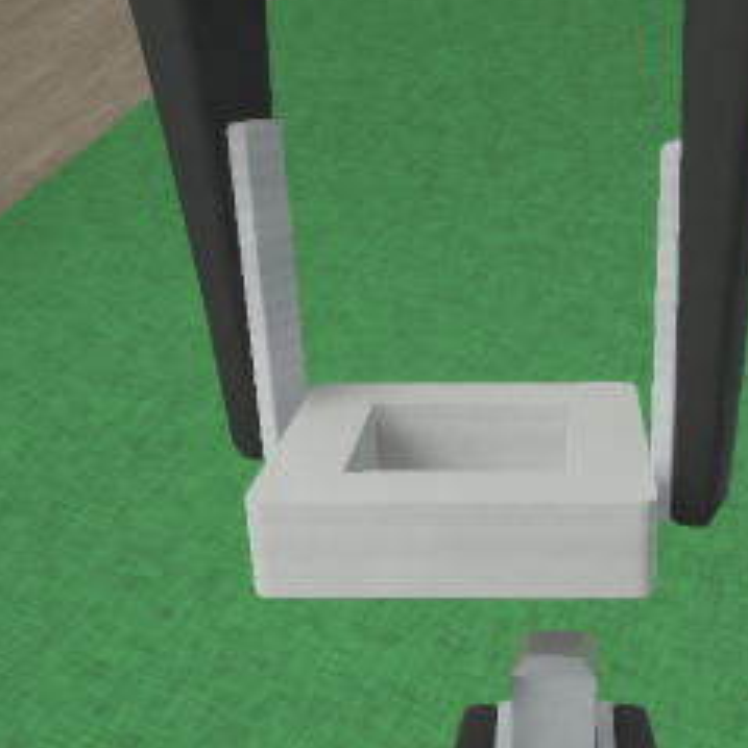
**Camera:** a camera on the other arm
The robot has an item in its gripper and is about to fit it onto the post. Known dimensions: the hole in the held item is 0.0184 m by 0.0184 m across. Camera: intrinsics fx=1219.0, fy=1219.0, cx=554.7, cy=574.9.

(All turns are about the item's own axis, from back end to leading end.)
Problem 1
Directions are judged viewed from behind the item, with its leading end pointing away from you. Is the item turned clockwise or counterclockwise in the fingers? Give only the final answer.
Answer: counterclockwise
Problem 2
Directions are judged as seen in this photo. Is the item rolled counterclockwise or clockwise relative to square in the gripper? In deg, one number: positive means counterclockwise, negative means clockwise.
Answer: 22
